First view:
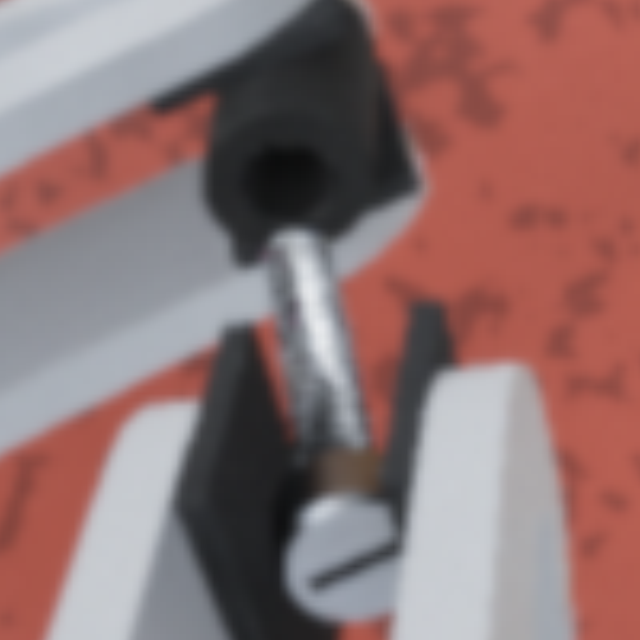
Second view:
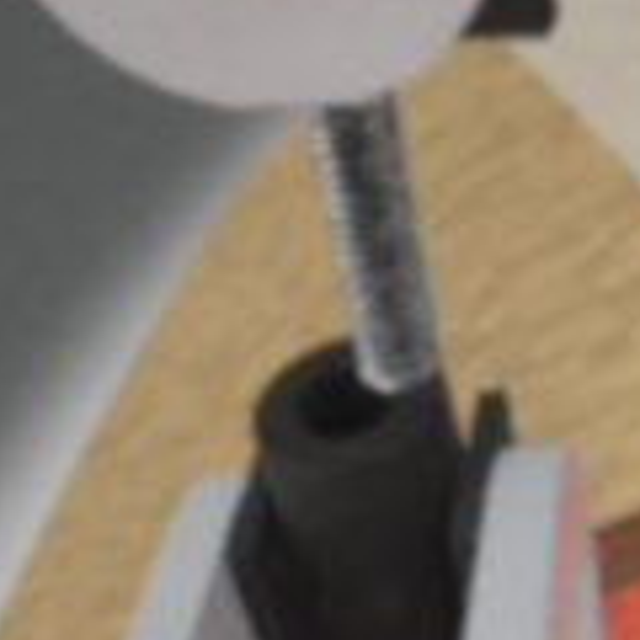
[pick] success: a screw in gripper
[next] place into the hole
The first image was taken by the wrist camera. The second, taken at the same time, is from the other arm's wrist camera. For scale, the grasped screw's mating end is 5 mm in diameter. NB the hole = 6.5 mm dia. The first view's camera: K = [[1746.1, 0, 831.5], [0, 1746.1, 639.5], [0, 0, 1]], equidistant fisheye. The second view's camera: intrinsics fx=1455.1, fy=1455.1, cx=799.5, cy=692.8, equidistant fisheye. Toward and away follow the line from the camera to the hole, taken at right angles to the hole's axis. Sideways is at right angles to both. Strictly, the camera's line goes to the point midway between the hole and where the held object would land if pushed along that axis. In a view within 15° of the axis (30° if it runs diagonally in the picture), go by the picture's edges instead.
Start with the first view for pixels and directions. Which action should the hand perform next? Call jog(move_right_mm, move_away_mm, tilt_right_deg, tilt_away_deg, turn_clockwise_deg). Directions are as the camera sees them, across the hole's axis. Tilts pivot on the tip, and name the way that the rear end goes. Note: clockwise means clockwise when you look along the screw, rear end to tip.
jog(-1.2, -4.3, -7, 3, 0)
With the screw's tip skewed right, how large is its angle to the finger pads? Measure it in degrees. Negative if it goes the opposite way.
-15.3
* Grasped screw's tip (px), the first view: [298, 257]
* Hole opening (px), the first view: [287, 184]
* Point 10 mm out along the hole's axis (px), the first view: [281, 260]
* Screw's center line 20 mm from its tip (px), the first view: [330, 420]
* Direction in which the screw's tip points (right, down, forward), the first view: [-0.34, -0.67, 0.66]
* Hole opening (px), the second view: [346, 397]
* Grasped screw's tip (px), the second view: [402, 366]
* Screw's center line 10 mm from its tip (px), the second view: [373, 220]
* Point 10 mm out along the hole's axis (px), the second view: [306, 272]
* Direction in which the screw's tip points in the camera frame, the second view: [0.00, 0.67, 0.74]
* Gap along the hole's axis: 2.9 mm
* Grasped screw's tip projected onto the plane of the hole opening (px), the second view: [412, 402]
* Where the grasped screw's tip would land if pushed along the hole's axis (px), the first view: [299, 236]
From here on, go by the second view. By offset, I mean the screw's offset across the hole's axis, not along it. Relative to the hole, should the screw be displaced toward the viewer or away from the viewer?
Away from the viewer
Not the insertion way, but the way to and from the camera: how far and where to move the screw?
2.3 mm farther from the camera
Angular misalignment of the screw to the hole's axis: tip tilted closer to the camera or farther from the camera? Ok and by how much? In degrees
6.8 degrees closer
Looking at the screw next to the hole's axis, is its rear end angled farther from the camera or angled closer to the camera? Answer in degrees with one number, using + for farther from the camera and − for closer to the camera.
+6.8
